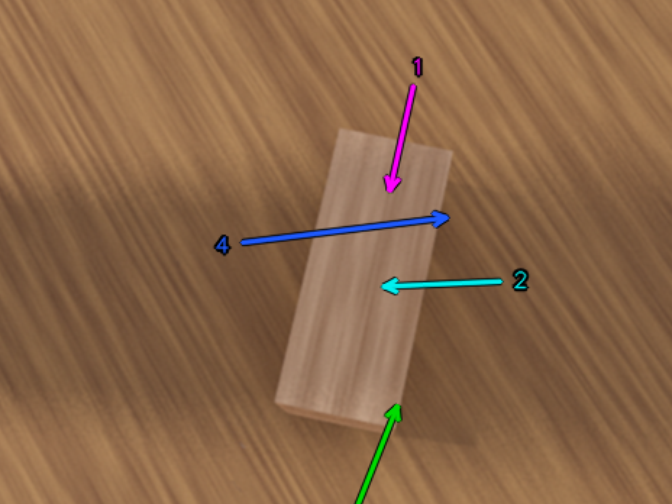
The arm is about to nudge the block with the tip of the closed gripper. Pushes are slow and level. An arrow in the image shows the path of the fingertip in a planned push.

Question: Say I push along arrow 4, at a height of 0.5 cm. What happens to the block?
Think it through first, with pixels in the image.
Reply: The push goes from [242, 242] to [446, 217].
In the image, it goes mostly right.
The center of mass is at [367, 287]. Projected to the push's height, it's at [367, 297].
The push's line passes above the center of mass.
Pushing right, above the center of mass, turns it clockwise.
Answer: It slides, and turns clockwise by about 50° (seen from above).
